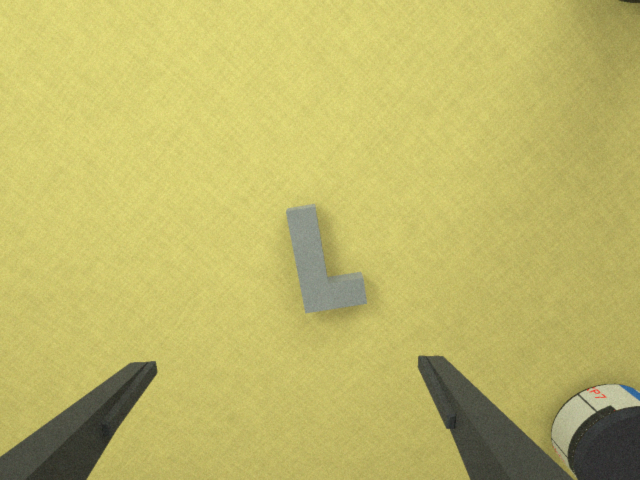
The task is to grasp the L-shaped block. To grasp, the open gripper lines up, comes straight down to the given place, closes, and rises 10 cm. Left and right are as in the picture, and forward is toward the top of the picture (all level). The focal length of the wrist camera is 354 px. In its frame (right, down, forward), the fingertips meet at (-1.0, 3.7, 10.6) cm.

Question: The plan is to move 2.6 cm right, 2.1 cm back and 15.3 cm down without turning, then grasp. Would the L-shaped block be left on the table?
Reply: No

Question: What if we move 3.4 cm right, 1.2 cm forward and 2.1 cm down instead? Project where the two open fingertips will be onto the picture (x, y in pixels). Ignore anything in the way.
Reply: (276, 300) and (499, 296)

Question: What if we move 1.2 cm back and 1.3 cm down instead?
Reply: (178, 375) and (404, 370)

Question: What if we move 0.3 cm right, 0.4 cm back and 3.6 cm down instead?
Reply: (206, 322) and (400, 318)
